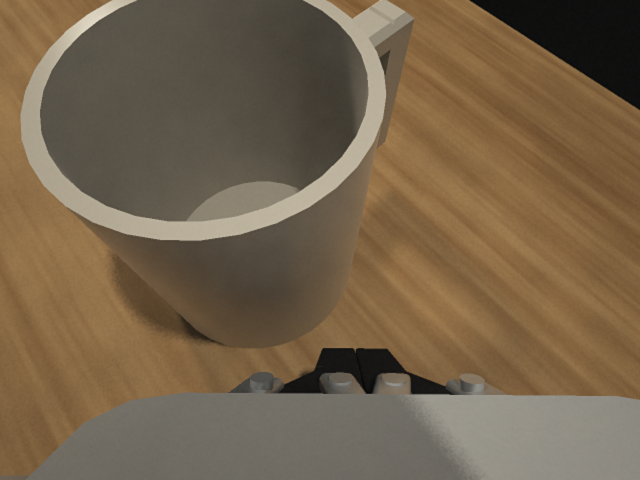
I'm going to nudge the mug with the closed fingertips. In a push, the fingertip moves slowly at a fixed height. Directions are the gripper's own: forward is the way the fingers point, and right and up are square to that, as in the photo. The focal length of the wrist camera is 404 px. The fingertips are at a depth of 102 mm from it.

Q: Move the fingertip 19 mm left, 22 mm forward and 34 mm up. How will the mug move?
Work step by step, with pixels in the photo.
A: The push goes from [354, 386] to [284, 241].
In the photo, it goes mostly up.
The center of mass is at [260, 194].
The push's line passes through the center of mass.
Pushing up, through the center of mass, slides it with almost no turn.
Answer: It slides along with almost no turn.
